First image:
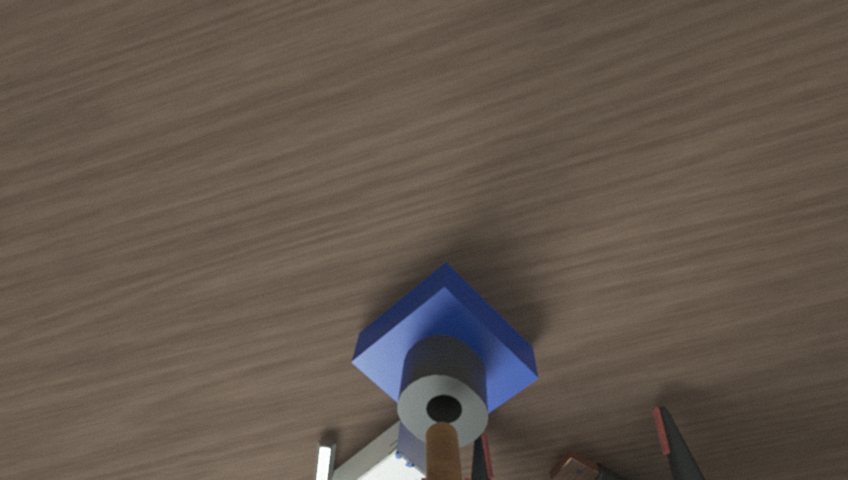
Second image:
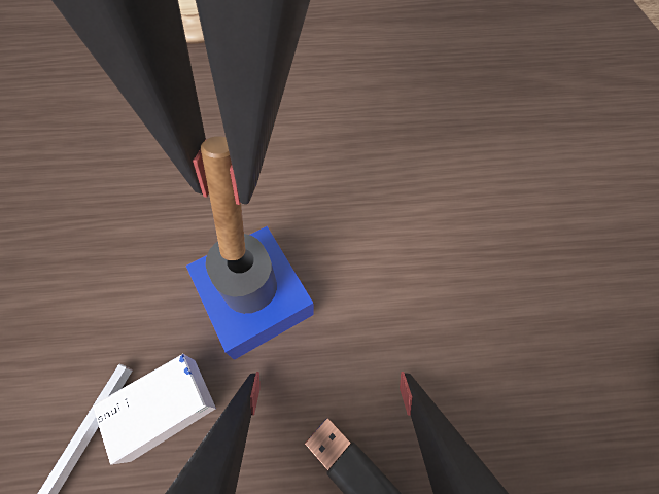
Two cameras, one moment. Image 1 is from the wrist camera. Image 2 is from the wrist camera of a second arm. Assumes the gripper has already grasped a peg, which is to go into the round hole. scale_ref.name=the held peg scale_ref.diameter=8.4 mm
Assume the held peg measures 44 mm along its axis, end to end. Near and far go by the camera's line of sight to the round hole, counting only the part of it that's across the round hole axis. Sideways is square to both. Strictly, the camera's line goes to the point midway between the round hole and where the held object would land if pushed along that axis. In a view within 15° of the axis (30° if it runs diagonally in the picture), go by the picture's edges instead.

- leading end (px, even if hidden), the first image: [441, 435]
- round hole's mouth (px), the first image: [444, 409]
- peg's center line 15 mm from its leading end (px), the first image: [443, 467]
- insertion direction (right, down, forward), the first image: [0.06, -0.41, 0.91]
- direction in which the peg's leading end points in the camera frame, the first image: [0.00, -0.22, 0.98]
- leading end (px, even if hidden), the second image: [233, 251]
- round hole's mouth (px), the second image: [240, 260]
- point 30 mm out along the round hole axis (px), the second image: [220, 217]
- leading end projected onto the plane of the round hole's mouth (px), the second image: [238, 263]
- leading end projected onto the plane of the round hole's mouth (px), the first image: [442, 412]

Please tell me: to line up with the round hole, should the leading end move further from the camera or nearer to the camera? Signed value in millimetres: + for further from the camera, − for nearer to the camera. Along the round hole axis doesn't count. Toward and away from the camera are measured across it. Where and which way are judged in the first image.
-1.0

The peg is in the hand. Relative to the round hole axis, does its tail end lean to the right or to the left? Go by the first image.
right

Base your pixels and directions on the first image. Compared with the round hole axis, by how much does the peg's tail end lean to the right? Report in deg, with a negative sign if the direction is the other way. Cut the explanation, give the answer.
+3

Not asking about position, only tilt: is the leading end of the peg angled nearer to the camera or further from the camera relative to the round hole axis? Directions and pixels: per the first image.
further

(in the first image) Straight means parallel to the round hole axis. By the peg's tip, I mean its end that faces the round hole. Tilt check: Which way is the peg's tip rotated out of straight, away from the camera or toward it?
The tip is rotated 12° away from the camera.
